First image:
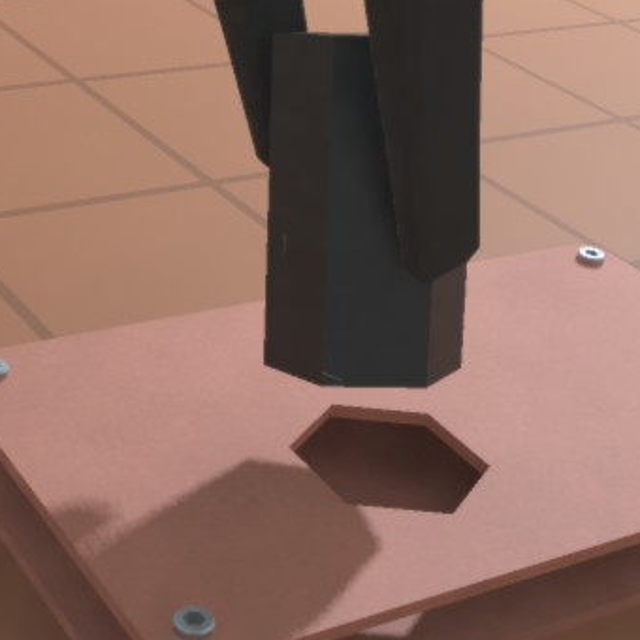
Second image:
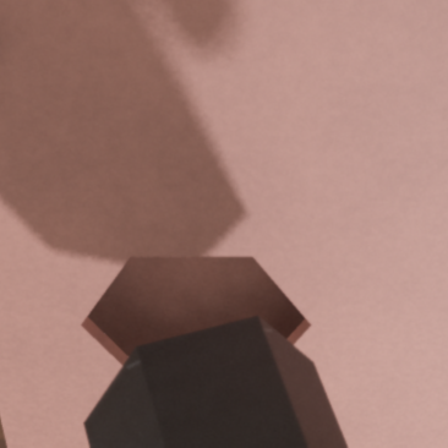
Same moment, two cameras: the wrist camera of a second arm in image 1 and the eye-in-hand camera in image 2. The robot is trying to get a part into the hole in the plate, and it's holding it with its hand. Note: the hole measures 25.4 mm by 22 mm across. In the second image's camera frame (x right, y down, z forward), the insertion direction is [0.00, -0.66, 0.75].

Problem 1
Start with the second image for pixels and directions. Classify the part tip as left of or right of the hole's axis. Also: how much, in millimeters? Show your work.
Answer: Tip at [200, 391], hole at [196, 325]
Gap along the axis ≈ 13.6 mm
Pushed straight in, it lands at [206, 288]
Its miss has a component of 8.4 px right
Scale that way ≈ 9.23 px/mm
Offset = 8.4 / 9.23 = 0.9 mm
So: right, 0.9 mm

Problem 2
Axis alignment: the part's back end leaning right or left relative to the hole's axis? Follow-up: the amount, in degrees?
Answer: right, 18°

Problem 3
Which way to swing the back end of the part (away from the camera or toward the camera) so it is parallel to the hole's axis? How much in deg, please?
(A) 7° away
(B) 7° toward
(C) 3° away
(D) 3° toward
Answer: D

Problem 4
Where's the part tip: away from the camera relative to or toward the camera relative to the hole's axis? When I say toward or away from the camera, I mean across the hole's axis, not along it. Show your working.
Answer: The second image: tip at [200, 391], hole at [196, 325]
The first image: tip at [362, 366], hole at [389, 456]
Let g be the gap along the axis, d the offset away from the second image's camera, and s the offset to the right in the second image
s ≈ 0.9 mm
In the second image it looks 6.5 mm out along the axis: 0.77 g + 0.64 d = 6.5
In the first image it looks -5.3 mm across the axis (right is positive): 0.78 d - 0.62 s = -5.3
Solving: g = 13.5 mm, d = -6.1 mm
So: toward

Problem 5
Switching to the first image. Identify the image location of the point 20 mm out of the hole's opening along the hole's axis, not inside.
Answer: [419, 317]

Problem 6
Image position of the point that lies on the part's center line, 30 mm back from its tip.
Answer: [373, 112]

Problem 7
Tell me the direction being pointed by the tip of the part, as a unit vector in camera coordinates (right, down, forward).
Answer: [-0.02, 0.98, 0.20]

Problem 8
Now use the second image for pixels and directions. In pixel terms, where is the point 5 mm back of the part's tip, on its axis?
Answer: [214, 434]

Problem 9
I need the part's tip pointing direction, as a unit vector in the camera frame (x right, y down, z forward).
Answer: [-0.31, -0.68, 0.67]

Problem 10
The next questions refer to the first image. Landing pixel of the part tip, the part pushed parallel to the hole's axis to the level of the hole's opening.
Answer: [344, 460]

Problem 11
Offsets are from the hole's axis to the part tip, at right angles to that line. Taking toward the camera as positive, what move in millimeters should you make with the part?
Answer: -3.0 mm

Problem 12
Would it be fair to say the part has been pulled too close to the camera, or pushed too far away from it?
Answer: pulled
